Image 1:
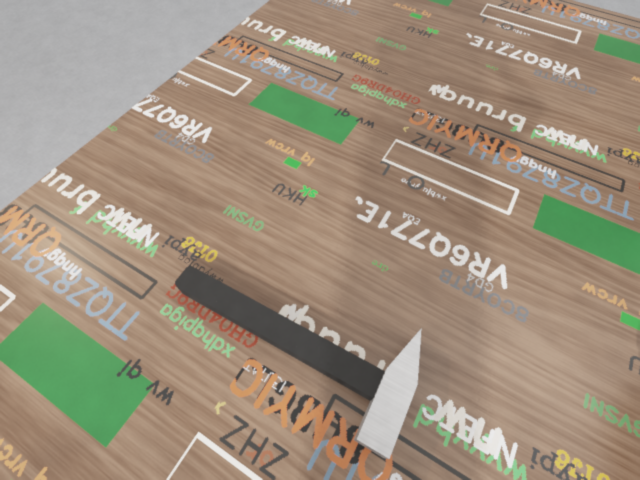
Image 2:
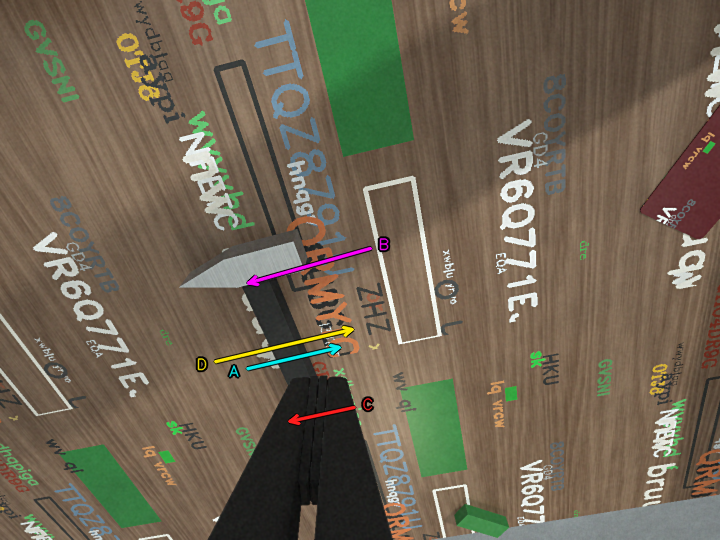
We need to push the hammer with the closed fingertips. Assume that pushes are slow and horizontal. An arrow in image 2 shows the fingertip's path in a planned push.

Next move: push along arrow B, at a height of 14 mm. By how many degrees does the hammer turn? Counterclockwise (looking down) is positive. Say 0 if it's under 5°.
0
